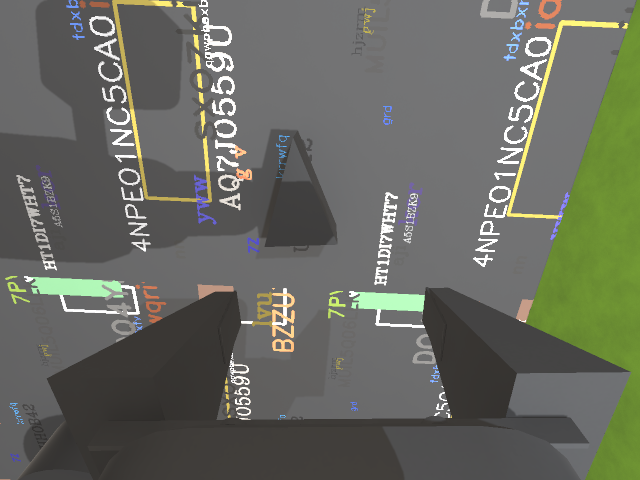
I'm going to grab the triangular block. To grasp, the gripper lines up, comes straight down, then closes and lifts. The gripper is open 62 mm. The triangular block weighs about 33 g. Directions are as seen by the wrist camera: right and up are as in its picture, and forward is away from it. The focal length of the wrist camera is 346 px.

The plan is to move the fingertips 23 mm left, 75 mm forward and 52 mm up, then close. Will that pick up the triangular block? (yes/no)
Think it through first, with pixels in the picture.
Open fingertips: [228, 187] and [340, 184]
Their height above the table: 17 mm
Way in: clear.
The fingers overlap it by 15 mm from their tips.
Width at the pads: 24 mm
Once gripped, the pads press on it about 20° from head-on.
Weight: about 33 g
Center of mass: [300, 203], 10 mm horizontally from the middle of where it's gripped
The pads can hold that.
Answer: yes

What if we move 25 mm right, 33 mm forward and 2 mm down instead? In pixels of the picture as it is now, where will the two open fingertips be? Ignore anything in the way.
[315, 296] and [459, 294]

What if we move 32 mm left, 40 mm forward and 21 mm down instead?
[189, 336] and [326, 334]

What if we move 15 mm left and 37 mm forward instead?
[224, 291] and [363, 288]

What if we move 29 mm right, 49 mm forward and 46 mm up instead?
[322, 192] and [453, 189]

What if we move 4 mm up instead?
[239, 294] and [423, 291]

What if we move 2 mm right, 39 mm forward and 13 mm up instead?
[264, 262] and [402, 259]

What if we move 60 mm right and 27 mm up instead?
[415, 228] and [602, 224]

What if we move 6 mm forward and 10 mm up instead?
[243, 276] and [418, 273]
